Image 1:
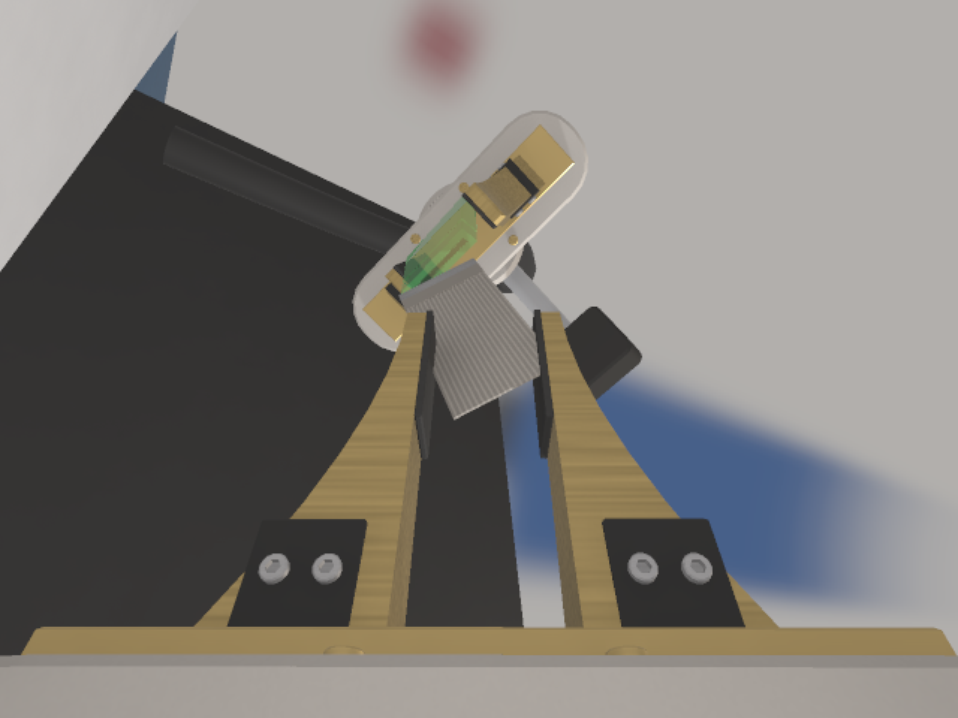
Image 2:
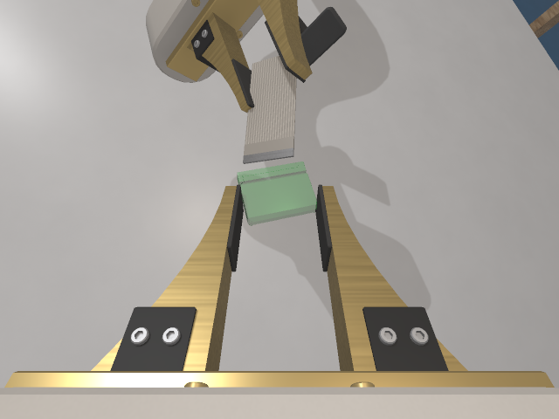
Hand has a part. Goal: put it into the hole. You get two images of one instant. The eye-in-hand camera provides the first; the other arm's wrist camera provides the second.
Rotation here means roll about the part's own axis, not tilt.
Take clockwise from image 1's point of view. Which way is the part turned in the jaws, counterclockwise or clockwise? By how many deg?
counterclockwise, 20°
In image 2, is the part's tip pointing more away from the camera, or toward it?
toward
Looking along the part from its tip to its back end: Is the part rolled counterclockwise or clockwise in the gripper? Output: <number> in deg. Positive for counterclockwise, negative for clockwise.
-20
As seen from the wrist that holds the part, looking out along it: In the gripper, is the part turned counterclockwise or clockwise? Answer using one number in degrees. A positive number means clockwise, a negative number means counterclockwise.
-20
